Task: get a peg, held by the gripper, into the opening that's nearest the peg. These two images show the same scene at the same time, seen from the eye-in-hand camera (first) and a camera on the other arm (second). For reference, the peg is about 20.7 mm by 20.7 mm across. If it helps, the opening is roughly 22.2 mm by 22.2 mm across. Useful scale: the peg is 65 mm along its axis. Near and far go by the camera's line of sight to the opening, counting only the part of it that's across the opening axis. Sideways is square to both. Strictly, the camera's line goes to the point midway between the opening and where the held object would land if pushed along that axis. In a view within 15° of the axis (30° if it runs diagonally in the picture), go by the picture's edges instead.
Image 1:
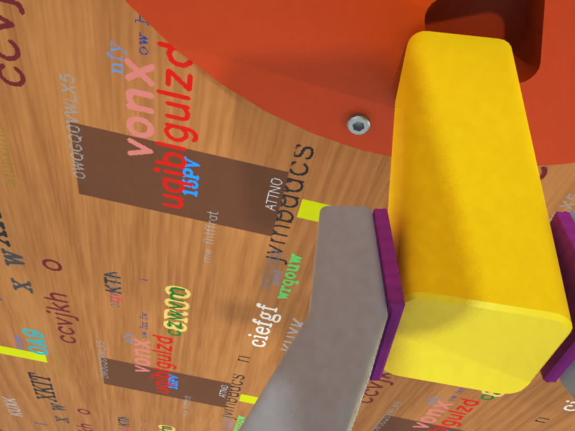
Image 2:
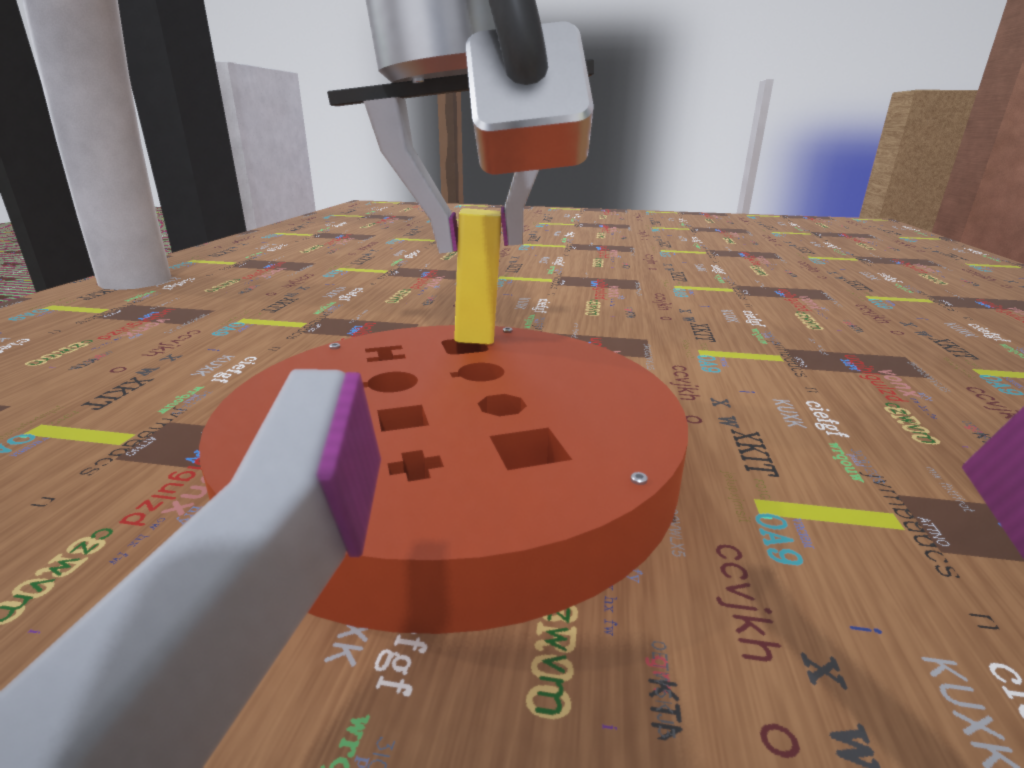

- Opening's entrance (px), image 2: x=464, y=345
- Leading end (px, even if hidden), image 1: x=449, y=78
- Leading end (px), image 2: x=474, y=337
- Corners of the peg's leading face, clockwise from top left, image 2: x=458, y=330, x=493, y=332, x=492, y=344, x=455, y=342
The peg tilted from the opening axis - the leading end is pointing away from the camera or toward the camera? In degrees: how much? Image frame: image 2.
1° toward
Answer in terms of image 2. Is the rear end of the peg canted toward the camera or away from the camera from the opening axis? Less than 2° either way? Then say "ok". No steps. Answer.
ok
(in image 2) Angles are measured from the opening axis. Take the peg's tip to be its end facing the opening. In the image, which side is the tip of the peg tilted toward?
Left
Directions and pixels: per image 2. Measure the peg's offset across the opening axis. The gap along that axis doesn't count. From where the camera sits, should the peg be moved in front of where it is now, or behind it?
in front
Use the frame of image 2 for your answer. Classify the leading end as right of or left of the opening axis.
Right
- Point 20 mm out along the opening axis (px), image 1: x=499, y=97
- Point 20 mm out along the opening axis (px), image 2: x=463, y=309
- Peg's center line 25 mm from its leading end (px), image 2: x=477, y=291
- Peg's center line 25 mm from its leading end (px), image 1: x=454, y=153
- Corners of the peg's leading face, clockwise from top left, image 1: x=412, y=30, x=512, y=41, x=483, y=122, x=395, y=111
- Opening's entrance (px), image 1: x=483, y=42
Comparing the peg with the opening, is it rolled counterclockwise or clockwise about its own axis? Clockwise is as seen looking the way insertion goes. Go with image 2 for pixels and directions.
Clockwise
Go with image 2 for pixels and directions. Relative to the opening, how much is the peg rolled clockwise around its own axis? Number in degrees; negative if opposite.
17
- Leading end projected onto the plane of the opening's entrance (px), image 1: x=449, y=74
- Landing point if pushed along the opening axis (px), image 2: x=474, y=340
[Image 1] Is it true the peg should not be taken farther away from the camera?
Yes
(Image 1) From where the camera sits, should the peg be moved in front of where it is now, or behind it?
in front
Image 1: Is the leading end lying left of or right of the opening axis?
Left
